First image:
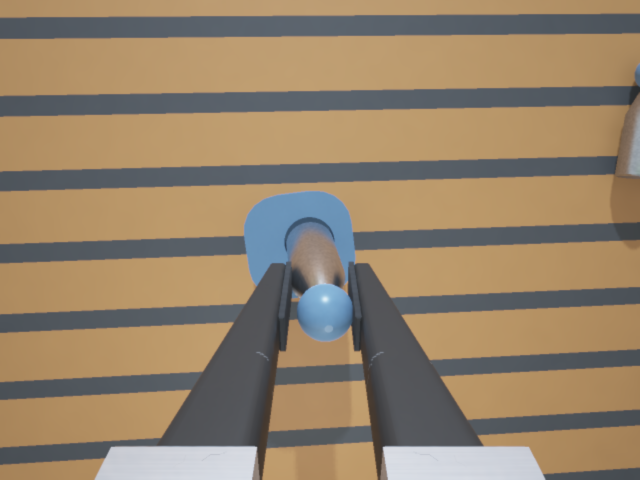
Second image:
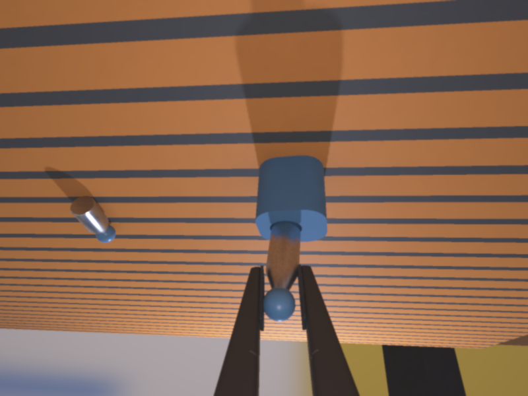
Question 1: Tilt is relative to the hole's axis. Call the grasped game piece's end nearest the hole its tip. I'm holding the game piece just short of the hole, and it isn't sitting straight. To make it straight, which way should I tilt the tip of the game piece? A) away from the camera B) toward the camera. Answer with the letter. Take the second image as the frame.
B

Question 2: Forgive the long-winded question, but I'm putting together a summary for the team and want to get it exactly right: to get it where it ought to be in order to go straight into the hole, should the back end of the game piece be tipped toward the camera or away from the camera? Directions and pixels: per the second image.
Away

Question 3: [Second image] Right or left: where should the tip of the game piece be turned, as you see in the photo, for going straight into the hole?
left
